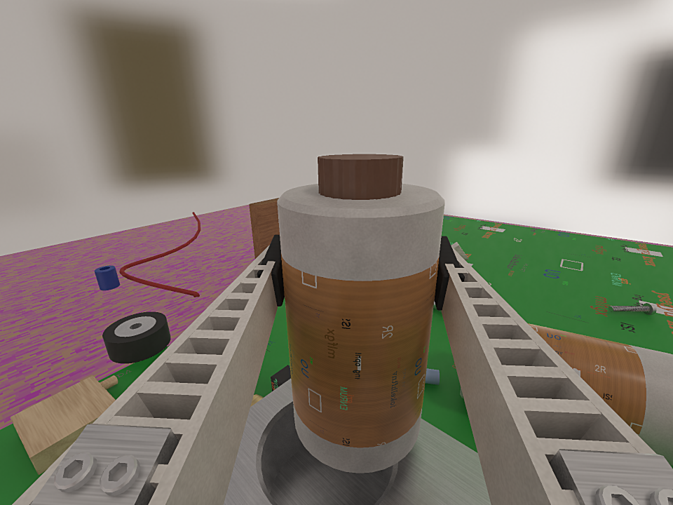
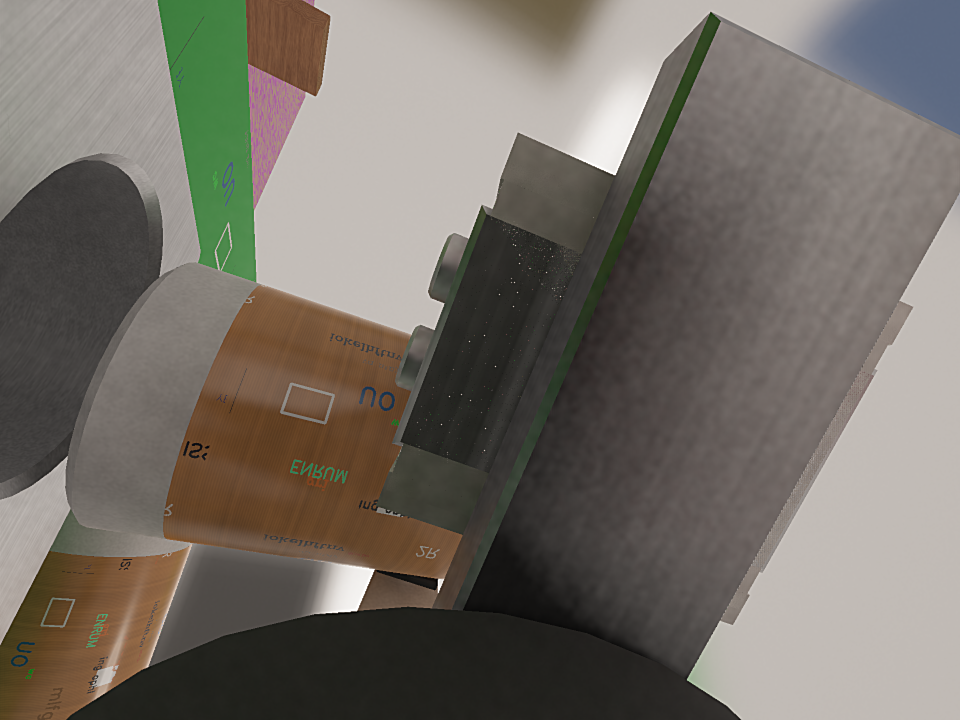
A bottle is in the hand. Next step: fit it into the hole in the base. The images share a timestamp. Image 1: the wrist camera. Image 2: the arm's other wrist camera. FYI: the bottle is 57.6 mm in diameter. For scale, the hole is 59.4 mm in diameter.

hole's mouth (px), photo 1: (327,445)
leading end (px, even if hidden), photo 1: (356,413)
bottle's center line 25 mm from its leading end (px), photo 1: (357,371)
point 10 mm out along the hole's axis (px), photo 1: (327,429)
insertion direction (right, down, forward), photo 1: [0.01, 0.94, 0.35]
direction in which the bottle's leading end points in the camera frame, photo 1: [0.01, 0.94, 0.35]
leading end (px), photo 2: (145,385)
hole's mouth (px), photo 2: (81,325)
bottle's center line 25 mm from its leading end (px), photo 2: (266,415)
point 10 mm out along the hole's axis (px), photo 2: (143,342)
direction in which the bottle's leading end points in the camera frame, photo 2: [-0.89, -0.30, -0.33]
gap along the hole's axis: 9 mm
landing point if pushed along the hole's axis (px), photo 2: (94,373)
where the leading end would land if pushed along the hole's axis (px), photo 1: (356,428)
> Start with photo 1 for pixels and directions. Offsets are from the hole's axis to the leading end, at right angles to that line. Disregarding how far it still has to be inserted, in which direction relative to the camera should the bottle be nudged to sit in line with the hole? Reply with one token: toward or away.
toward
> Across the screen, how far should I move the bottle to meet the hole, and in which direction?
13 mm to the left
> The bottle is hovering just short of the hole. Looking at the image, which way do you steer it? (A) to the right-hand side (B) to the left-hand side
B
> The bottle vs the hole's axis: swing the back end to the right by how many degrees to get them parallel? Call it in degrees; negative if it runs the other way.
0
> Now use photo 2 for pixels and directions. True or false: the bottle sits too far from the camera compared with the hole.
True
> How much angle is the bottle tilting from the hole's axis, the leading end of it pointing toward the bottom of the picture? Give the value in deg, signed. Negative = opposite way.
0
